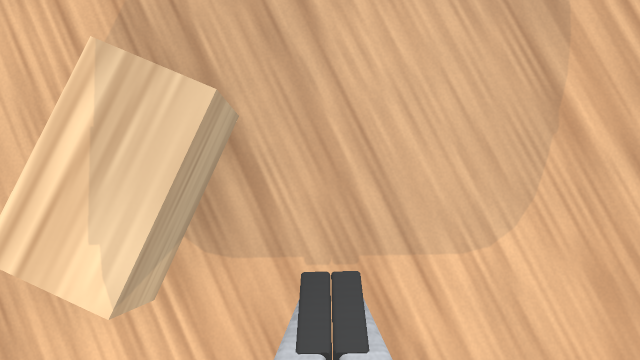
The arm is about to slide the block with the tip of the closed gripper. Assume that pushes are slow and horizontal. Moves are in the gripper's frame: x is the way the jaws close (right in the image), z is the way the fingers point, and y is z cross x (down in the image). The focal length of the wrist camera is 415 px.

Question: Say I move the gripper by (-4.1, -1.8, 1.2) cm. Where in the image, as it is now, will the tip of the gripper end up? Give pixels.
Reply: (159, 191)

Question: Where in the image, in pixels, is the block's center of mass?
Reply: (124, 178)

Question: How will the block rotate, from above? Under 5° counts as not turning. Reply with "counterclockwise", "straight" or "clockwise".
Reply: straight

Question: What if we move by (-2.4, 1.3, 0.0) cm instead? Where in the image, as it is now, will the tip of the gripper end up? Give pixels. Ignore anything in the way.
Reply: (237, 323)

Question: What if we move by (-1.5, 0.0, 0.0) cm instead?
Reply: (264, 283)
